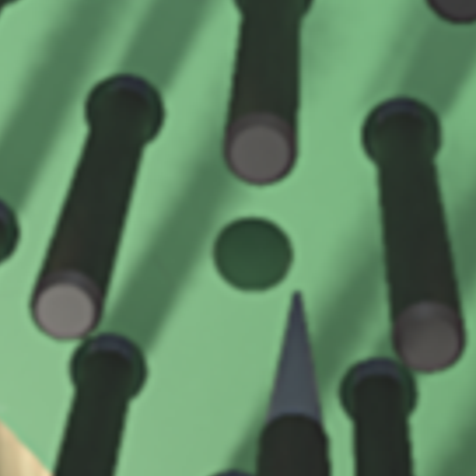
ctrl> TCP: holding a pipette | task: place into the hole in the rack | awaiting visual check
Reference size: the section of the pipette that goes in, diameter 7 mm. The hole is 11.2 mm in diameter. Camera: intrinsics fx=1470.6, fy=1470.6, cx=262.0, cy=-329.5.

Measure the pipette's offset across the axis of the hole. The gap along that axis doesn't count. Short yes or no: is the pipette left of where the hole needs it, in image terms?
No
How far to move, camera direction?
4.0 mm away from the camera.
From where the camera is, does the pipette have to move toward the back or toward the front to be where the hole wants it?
back
